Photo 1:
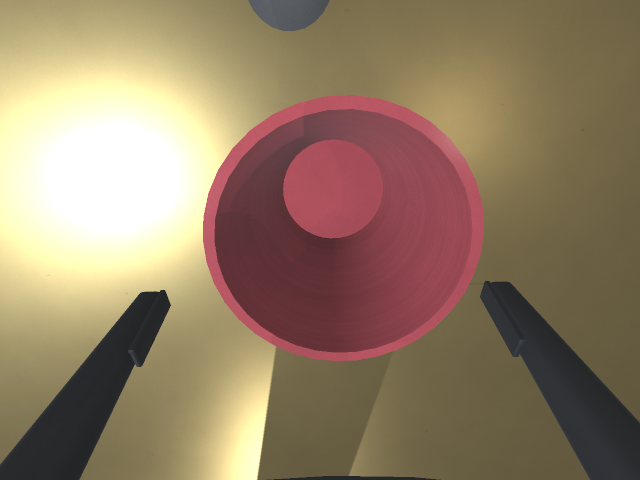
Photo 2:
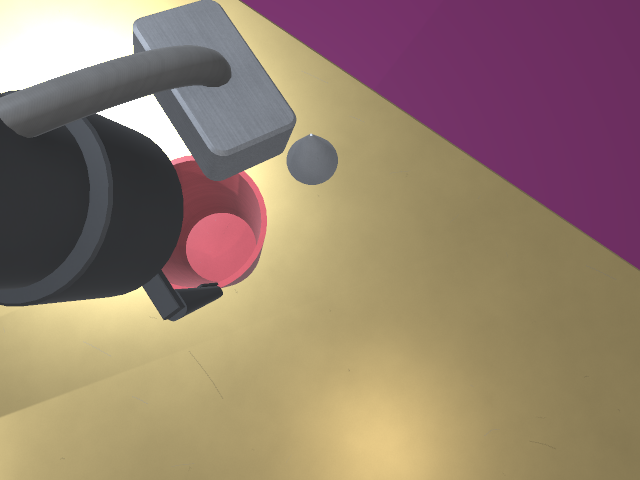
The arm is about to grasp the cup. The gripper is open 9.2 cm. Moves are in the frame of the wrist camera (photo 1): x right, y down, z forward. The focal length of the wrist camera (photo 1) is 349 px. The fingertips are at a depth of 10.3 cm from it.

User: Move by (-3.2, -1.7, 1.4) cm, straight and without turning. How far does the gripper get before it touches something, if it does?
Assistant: All the way

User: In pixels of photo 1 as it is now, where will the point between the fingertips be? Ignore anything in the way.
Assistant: (227, 235)

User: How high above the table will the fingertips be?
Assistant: 7.7 cm

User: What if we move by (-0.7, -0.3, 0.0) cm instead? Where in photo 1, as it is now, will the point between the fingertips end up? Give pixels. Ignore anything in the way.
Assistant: (302, 281)

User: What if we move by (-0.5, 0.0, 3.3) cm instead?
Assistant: (311, 280)

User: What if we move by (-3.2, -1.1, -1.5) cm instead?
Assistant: (197, 259)
